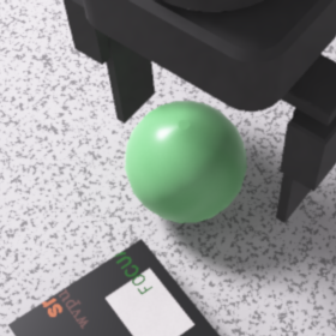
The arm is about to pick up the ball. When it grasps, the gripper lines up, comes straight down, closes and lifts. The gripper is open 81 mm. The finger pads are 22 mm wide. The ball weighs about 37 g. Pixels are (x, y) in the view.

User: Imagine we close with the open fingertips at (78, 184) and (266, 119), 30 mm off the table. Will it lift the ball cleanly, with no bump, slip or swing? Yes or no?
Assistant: Yes
